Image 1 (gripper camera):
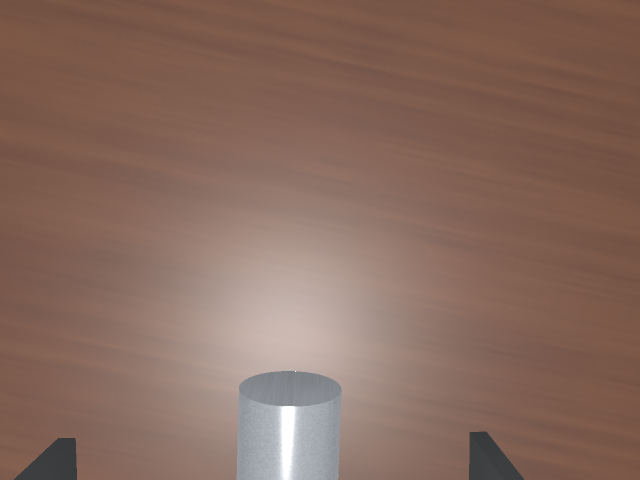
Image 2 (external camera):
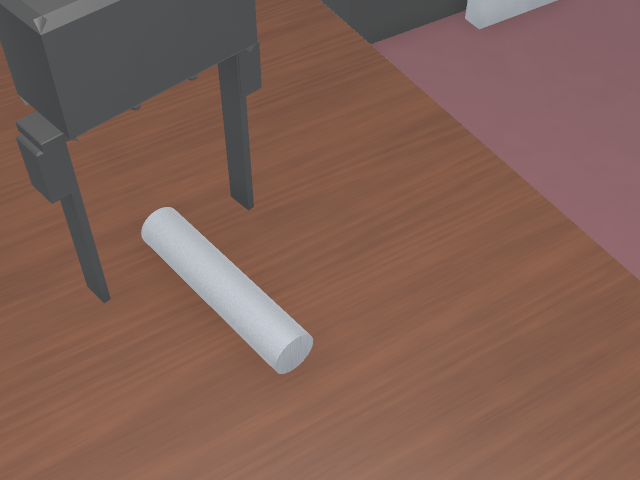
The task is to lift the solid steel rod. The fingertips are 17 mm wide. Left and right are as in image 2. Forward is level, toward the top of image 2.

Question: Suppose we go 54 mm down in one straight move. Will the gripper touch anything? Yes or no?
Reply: Yes
